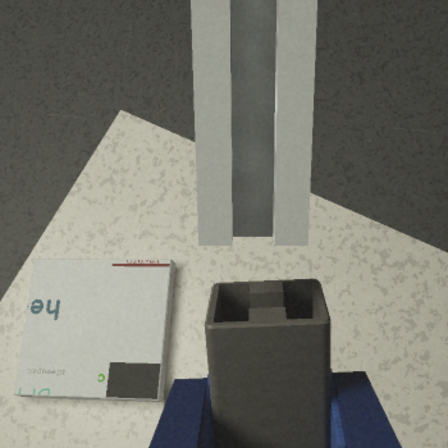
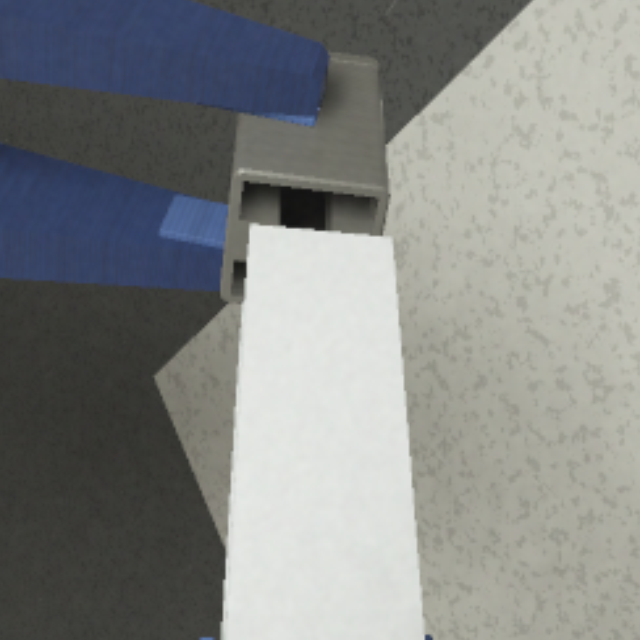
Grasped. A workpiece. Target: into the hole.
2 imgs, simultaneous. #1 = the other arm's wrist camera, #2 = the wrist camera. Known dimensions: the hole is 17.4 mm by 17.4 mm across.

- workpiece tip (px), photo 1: (252,231)
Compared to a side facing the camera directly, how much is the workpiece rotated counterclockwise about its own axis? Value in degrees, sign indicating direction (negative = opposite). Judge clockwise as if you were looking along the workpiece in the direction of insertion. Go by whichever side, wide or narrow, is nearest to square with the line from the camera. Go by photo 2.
-7
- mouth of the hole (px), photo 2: (302,248)
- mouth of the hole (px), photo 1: (266,299)
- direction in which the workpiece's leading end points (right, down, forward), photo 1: [-0.01, 0.93, 0.37]
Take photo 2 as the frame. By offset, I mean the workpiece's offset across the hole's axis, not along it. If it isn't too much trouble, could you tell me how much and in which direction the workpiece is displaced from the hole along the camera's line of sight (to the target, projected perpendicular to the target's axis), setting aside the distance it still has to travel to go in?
1.7 mm toward the camera
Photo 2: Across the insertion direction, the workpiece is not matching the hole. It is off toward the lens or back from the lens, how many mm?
Toward the lens, 1.7 mm.
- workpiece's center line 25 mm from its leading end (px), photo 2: (313,427)
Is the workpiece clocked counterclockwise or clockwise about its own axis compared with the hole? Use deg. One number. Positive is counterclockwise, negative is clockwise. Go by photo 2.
1
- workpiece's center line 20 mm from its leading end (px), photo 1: (252,105)
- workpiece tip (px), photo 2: (313,288)
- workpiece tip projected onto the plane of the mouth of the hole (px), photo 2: (313,237)
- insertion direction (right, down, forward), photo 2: [0.01, -0.68, 0.73]
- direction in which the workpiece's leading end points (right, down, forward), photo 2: [0.00, -0.72, 0.70]
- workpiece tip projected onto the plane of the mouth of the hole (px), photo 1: (255,297)
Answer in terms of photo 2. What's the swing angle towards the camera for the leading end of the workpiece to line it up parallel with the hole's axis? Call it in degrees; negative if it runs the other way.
-3
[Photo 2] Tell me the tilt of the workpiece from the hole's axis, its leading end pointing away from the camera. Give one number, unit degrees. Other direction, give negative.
-3
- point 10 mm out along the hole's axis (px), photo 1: (264,244)
